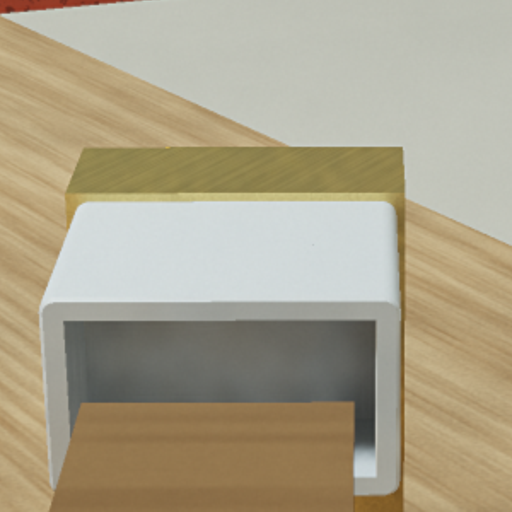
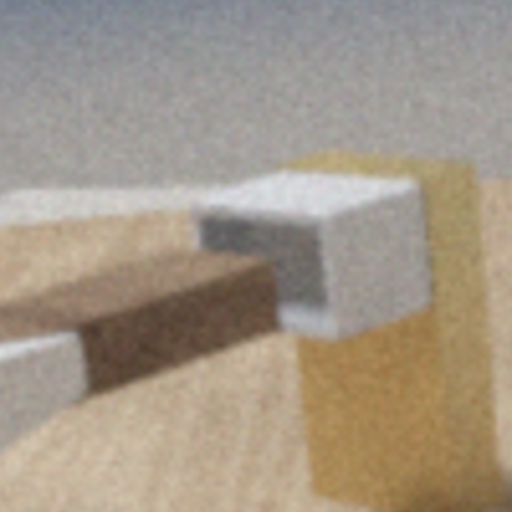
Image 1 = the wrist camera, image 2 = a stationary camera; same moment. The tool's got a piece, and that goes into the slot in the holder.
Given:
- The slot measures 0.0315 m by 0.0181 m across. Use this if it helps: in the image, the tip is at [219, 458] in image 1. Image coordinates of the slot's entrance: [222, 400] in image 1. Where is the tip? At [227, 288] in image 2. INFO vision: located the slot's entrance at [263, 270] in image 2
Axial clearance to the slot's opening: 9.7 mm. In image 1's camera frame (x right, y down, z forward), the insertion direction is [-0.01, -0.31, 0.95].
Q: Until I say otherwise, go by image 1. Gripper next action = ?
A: It's lined up and straight, so push it straight in.
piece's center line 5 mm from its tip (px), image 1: [215, 486]
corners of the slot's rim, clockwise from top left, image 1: [63, 321], [375, 319], [375, 476], [72, 478]
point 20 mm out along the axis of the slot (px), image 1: [205, 508]
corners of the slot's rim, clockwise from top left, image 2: [197, 214], [319, 226], [330, 327], [209, 311]
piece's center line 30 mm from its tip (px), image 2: [105, 329]
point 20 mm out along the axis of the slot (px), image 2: [184, 296]
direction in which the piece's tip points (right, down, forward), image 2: [0.66, -0.39, 0.64]
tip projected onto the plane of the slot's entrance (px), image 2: [265, 275]
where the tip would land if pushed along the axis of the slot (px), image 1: [227, 408]

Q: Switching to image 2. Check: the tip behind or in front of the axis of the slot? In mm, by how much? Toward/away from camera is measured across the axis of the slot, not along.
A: in front, 0.2 mm

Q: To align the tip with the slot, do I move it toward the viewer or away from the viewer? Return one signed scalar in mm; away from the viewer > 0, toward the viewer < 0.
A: 0.2
